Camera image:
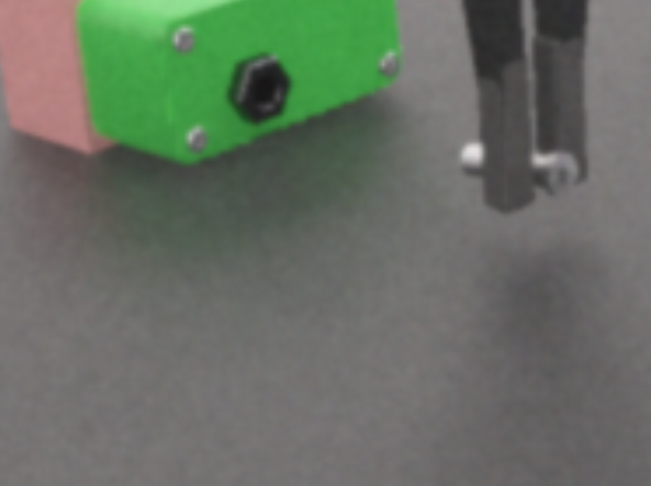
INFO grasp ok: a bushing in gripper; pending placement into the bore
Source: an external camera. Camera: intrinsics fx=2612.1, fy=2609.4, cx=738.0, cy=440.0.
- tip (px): (471, 160)
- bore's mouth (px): (267, 91)
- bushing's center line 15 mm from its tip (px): (527, 169)
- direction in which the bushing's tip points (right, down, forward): [-0.82, -0.18, 0.55]
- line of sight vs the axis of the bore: 43 degrees
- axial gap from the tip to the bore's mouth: 62.0 mm
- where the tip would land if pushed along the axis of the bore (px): (269, 100)
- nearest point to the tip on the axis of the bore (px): (469, 151)

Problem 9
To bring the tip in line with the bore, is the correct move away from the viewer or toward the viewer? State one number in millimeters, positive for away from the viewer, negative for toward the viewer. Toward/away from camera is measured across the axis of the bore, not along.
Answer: -1.3

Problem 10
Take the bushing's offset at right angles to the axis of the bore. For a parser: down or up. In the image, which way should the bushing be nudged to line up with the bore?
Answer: up

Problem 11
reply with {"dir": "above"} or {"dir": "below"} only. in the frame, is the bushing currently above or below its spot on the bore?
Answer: {"dir": "below"}

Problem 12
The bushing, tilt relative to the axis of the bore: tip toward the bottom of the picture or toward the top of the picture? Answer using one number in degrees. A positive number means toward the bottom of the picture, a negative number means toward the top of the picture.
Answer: +6

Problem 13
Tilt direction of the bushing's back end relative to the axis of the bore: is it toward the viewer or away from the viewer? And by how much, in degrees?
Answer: 2 degrees away
